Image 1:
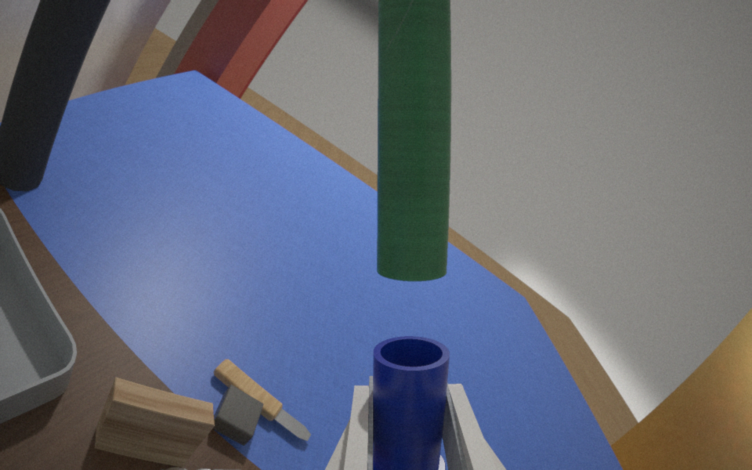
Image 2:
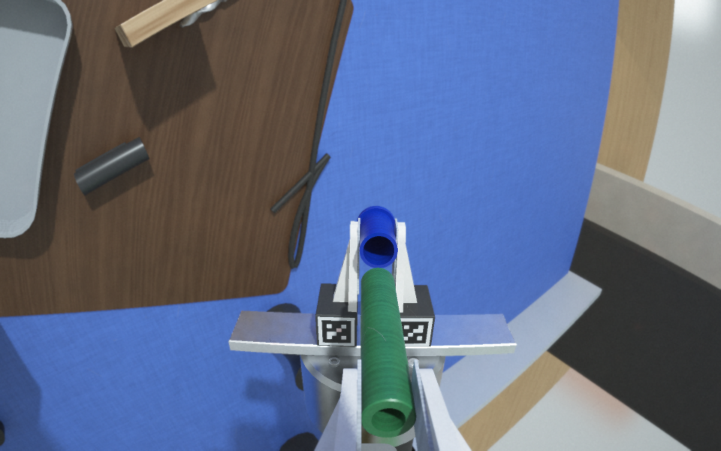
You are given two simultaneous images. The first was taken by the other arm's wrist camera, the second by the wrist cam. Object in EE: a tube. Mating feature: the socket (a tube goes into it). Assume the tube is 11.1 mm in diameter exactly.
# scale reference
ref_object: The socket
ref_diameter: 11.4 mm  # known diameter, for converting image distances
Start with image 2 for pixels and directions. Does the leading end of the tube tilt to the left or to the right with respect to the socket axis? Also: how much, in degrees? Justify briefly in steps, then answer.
Leading end at (377, 283)
50 mm back along its center line: (385, 380)
If it were straight, that would be at (385, 380)
The difference has a component of 0.0 px to the left
At about 4.5 px/mm, that's 0.0 / 4.5 = 0.0 mm
Its back end leans asin(0.0 / 50) = 0° that way
Answer: 0°

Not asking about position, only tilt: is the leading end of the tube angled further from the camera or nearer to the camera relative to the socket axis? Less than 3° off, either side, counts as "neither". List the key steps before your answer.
Leading end at (377, 283)
50 mm back along its center line: (385, 380)
If it were straight, that would be at (385, 380)
The difference has a component of 0.0 px nearer to the camera
At about 3.4 px/mm, that's 0.0 / 3.4 = 0.0 mm
Its back end leans asin(0.0 / 50) = 0° that way
Answer: neither

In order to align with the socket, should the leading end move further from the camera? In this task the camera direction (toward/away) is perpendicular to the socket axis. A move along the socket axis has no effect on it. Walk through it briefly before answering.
Image 2: leading end at (377, 283), socket at (378, 250)
Image 1: leading end at (411, 271), socket at (411, 352)
Let g be the gap along the axis, d the offset away from image 2's camera, and s the offset to the right in image 2
s ≈ -1.5 mm
In image 2 it looks 10.5 mm out along the axis: 0.37 g + 0.93 d + 0.01 s = 10.5
In image 1 it looks 12.8 mm out along the axis: 0.89 g - 0.44 d + 0.1 s = 12.8
Solving: g = 16.8 mm, d = 4.6 mm
Answer: no
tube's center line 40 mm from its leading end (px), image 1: (414, 16)
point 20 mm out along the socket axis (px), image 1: (415, 244)
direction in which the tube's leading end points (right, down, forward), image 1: [-0.01, 0.98, 0.22]
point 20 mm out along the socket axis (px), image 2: (381, 273)
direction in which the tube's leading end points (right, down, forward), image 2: [0.00, -0.33, 0.95]
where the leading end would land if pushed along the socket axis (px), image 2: (375, 263)
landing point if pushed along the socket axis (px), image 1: (408, 364)
